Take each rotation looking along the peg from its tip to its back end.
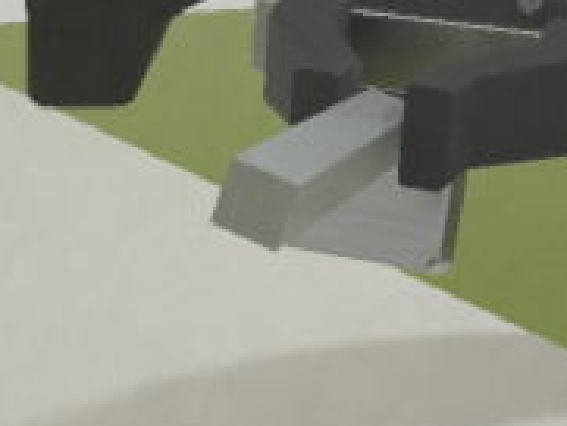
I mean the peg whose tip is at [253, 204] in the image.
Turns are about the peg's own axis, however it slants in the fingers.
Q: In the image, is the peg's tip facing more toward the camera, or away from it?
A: Toward
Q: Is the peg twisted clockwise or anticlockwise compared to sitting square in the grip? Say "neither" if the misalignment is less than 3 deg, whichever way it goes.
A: Clockwise
